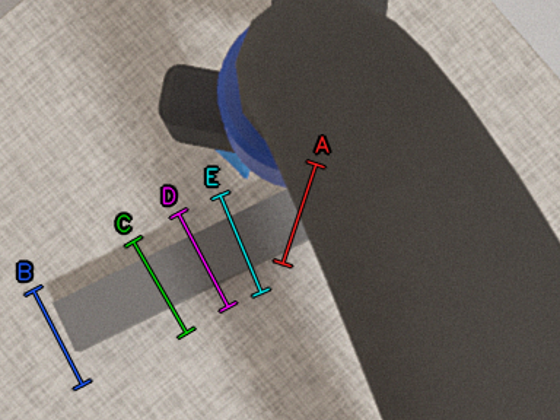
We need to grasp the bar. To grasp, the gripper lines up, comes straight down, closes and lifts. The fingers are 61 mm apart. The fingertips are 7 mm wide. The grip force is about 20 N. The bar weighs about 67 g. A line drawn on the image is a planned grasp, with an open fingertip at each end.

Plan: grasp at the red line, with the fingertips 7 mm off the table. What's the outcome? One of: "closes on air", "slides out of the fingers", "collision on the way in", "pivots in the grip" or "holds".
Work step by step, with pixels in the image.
Open fingertips: (282, 263) and (315, 164)
Way in: clear.
The fingers overlap it by 9 mm from their tips.
They meet a corner or a slope.
That's too steep for friction to hold.
Answer: slides out of the fingers
